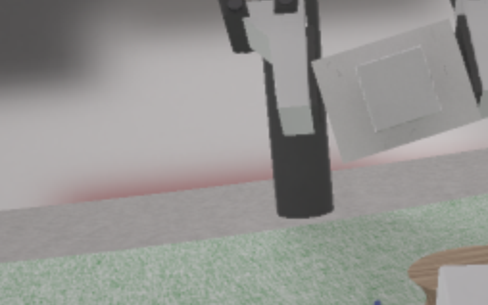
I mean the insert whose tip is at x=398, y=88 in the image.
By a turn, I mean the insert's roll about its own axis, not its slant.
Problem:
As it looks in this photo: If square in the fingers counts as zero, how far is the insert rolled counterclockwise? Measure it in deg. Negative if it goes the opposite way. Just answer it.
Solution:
+13
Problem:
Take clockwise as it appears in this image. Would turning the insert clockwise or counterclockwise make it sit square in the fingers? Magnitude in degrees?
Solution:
clockwise, 13°
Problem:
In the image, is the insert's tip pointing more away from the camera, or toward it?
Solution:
toward
